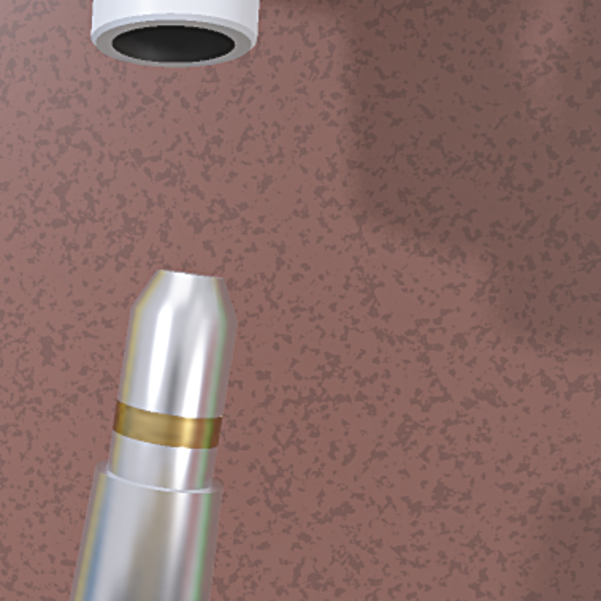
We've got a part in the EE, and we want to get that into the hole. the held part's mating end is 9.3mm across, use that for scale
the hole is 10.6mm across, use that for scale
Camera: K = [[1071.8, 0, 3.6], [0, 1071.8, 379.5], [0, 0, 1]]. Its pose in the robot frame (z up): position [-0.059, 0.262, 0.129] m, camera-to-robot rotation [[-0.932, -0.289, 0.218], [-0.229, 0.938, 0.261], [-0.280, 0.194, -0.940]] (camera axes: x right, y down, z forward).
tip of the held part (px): (190, 273)
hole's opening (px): (172, 45)
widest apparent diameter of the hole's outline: 123 px
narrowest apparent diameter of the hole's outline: 38 px
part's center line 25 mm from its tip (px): (146, 552)
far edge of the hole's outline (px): (172, 62)
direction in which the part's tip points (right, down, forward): [0.13, -0.98, -0.15]
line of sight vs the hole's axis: 73°
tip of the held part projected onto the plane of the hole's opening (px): (204, 45)
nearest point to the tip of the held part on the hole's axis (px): (159, 272)
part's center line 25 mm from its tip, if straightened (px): (172, 563)
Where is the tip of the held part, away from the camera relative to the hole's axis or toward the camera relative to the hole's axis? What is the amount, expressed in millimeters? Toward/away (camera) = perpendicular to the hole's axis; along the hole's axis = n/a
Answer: toward, 0.1 mm
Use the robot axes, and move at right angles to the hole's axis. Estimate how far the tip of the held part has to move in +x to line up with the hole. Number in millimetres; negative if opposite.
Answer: +2.6
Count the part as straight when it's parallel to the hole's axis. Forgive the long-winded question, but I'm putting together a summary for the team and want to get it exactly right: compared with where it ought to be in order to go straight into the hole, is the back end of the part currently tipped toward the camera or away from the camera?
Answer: Away
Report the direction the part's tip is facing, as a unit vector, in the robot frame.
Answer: [0.13, -0.99, -0.09]
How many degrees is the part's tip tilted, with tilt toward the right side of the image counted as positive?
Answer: 5°
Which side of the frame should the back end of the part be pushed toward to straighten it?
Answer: Right
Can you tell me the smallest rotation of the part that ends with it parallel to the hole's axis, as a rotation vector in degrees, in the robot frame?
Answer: [7, 0, 6]
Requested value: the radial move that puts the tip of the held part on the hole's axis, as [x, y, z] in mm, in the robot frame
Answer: [2.6, 0.6, 0.2]
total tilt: 9°
